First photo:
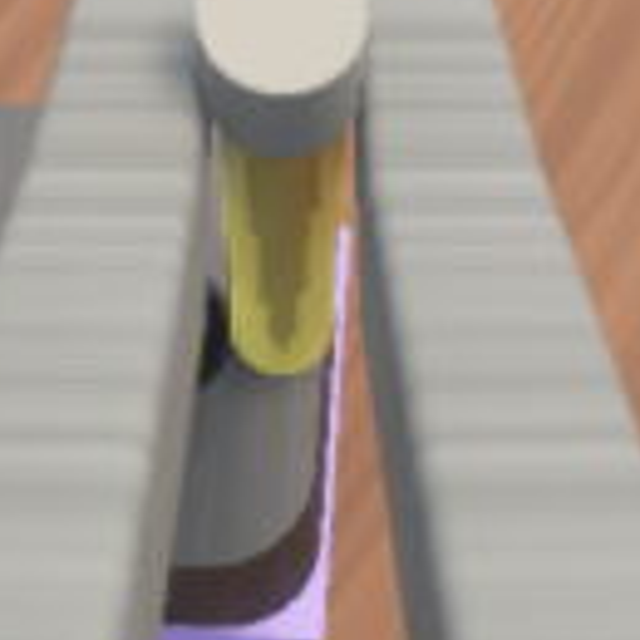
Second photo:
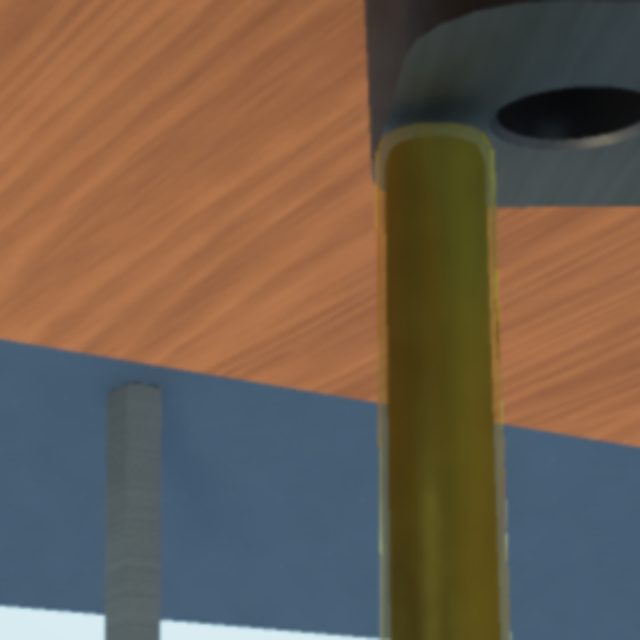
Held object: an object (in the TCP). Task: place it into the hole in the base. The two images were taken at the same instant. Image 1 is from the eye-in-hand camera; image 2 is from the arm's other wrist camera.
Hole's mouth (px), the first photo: x=160, y=331
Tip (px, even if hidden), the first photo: x=282, y=328
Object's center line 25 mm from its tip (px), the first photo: x=282, y=242
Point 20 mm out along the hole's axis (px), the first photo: x=141, y=264
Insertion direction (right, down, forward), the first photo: [0.03, 0.46, 0.89]
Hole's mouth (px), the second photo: x=575, y=119
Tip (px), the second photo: x=434, y=141
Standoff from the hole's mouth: 1.5 mm
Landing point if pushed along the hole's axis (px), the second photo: x=433, y=122
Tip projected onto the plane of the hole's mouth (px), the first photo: x=282, y=333

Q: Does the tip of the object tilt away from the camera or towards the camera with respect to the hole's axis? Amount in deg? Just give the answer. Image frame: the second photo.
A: 0 deg

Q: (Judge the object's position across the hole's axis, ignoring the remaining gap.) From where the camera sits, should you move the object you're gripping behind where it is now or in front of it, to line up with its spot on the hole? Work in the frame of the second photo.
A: Behind

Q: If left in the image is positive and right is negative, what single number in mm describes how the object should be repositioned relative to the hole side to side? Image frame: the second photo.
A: -10.1 mm

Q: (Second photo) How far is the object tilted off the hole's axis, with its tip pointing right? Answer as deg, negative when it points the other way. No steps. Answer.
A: 2

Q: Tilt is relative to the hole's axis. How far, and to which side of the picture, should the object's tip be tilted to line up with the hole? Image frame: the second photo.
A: 2° to the left
